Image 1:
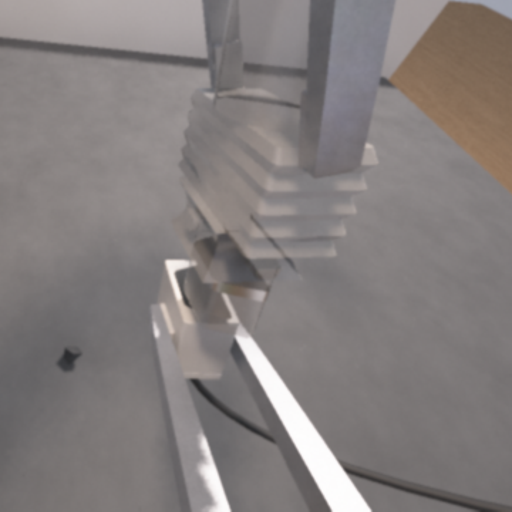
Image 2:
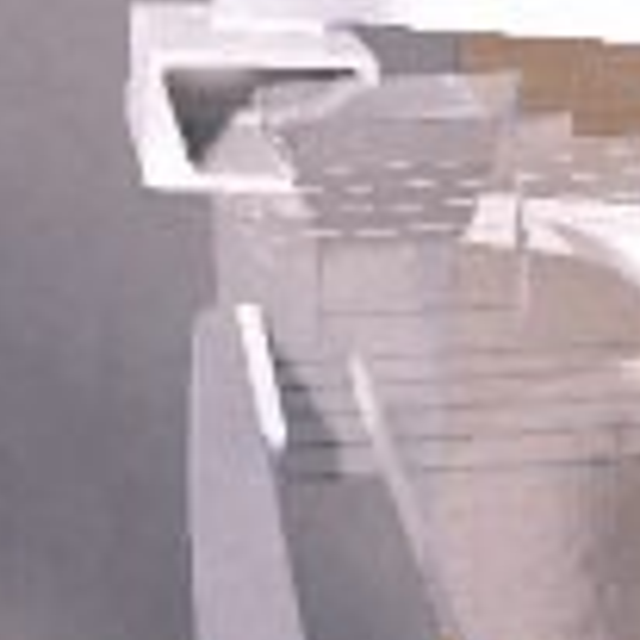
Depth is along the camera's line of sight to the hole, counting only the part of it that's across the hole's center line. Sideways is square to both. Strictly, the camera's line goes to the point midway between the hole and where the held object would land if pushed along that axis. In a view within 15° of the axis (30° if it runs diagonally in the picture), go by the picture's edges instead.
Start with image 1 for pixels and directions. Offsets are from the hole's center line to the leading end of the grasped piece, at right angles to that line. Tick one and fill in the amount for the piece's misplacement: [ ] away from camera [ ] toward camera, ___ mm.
Toward camera, 11.5 mm
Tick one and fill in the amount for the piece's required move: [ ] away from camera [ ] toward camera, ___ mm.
Away from camera, 11.5 mm
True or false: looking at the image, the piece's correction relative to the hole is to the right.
False
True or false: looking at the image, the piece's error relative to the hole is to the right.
True
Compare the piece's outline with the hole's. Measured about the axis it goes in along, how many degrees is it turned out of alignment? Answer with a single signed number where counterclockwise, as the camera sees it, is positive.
+4.8 degrees
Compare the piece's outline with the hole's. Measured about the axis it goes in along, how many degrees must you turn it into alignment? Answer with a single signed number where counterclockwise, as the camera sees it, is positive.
-4.8 degrees
